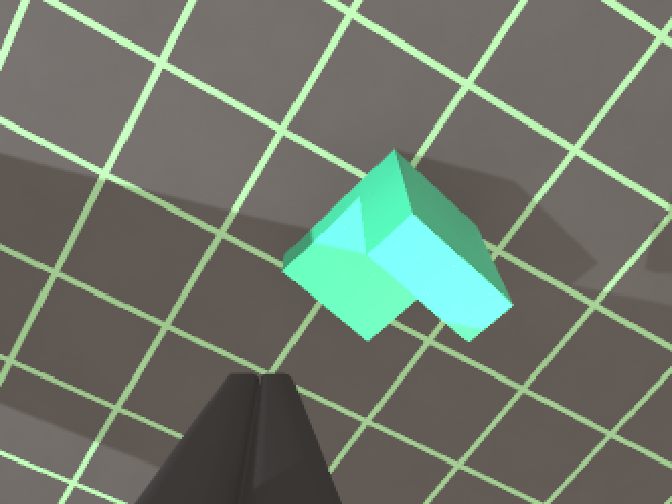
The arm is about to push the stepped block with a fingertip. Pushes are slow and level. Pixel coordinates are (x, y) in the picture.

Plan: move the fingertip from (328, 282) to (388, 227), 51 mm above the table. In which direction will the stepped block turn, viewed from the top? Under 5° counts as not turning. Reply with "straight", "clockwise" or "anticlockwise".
clockwise
